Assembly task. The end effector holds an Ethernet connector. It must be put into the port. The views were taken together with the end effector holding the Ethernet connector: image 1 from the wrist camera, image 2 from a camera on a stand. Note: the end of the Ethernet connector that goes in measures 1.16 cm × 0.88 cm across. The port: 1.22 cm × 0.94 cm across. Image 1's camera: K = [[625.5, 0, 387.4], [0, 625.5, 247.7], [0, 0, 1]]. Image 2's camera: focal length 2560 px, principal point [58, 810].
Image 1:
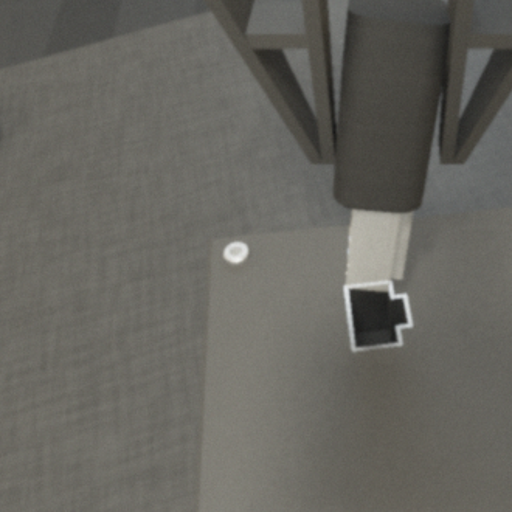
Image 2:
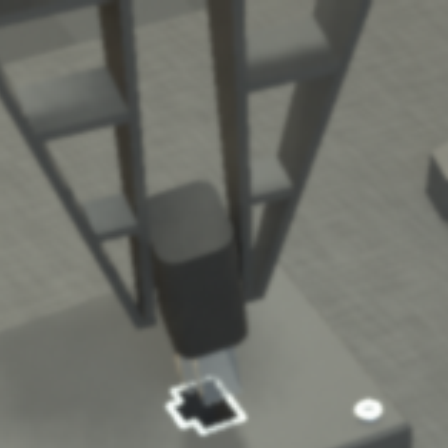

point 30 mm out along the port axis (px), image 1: [368, 188]
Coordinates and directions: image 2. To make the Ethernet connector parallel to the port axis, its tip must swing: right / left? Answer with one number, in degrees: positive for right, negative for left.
-3
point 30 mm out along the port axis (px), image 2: [195, 262]
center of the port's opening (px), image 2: [208, 404]
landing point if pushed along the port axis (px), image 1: [368, 300]
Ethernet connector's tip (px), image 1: [367, 268]
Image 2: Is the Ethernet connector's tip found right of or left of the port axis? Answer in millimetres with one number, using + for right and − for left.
+1
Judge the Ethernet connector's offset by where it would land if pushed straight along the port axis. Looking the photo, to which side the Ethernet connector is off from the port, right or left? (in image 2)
Right
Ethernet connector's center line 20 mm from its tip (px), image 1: [380, 157]
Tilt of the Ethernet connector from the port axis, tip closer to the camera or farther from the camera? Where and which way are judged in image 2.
farther
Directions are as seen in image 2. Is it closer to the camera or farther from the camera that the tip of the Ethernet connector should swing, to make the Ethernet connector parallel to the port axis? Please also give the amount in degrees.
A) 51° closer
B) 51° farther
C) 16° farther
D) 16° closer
D
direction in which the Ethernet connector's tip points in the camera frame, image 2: [0.15, 0.42, 0.89]
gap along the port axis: 9 mm
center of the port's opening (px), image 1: [372, 314]
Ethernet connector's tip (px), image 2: [213, 373]
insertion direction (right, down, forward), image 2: [0.11, 0.66, 0.74]
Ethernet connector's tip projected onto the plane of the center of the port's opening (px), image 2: [216, 414]
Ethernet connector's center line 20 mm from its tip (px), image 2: [200, 302]
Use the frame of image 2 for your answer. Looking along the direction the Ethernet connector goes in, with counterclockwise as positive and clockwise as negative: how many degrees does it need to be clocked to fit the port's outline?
8°
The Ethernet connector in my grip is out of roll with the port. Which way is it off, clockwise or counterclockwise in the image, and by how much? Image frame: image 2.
Clockwise, by 8°.
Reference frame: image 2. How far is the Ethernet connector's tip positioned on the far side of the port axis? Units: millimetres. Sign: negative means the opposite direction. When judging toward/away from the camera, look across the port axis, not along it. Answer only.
-3
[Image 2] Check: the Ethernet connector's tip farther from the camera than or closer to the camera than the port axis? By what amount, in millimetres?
3 mm closer
